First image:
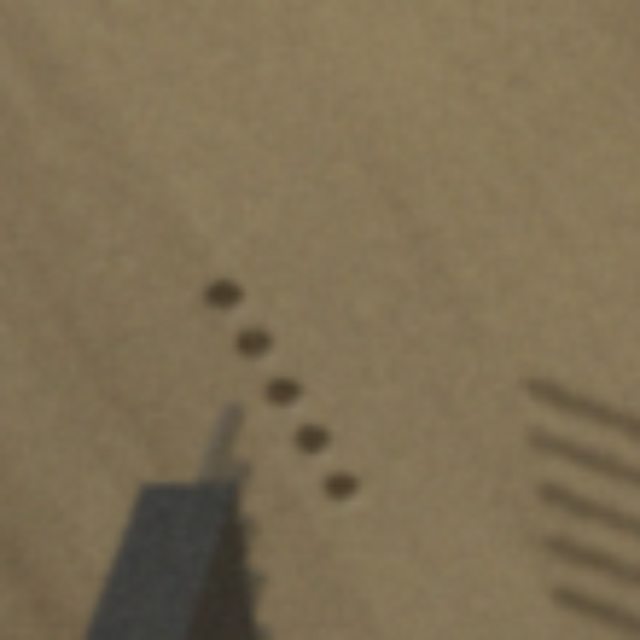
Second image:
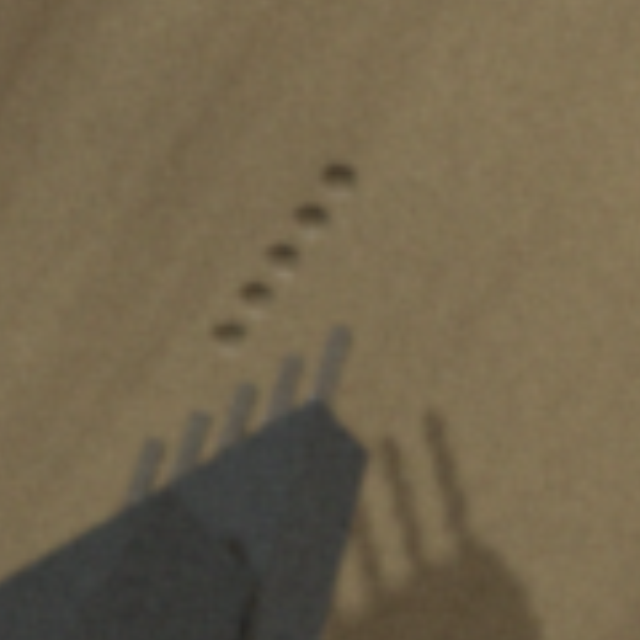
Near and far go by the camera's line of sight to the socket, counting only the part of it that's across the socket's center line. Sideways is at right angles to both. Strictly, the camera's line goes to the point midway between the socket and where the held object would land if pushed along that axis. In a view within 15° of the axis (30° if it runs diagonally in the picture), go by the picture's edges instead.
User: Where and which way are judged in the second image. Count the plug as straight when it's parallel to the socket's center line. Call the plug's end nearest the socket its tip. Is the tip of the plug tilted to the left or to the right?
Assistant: The tip is tilted to the left.
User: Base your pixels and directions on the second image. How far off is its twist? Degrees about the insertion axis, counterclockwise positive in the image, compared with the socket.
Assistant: -22
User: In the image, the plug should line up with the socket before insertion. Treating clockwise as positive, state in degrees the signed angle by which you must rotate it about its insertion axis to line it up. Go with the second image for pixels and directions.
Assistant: -22°
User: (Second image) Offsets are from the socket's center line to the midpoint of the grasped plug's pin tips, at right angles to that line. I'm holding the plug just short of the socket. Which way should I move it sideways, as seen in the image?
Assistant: Left.
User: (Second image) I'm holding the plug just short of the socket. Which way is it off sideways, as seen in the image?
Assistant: Right.
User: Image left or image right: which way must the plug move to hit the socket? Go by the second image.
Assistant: Image left
